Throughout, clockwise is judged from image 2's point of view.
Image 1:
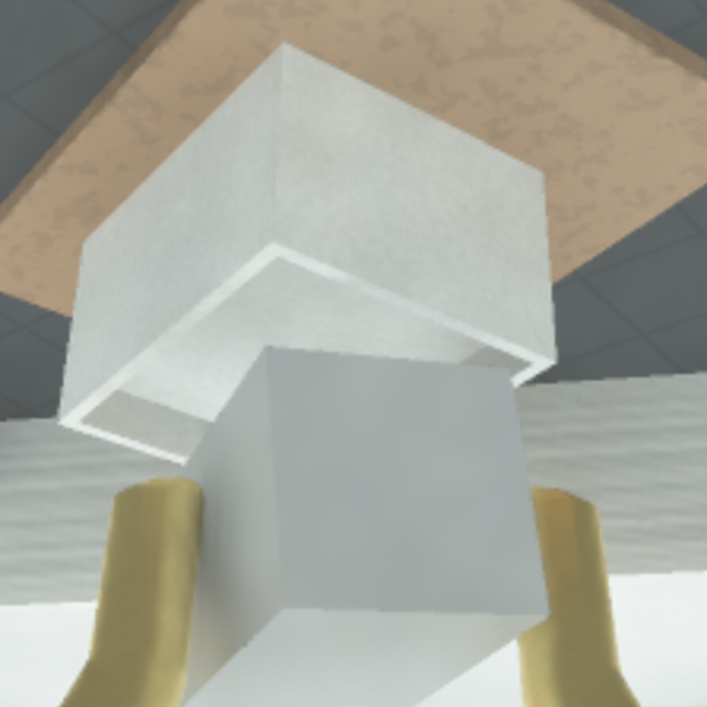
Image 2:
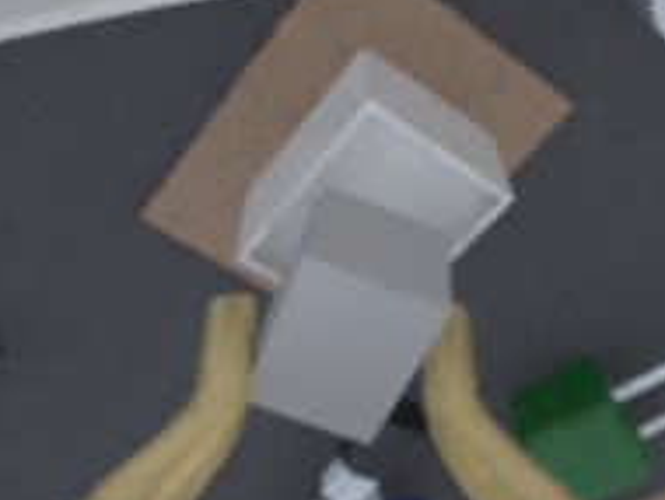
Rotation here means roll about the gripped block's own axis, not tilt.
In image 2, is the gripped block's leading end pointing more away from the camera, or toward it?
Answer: Away

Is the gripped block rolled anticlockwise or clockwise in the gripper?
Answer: Clockwise
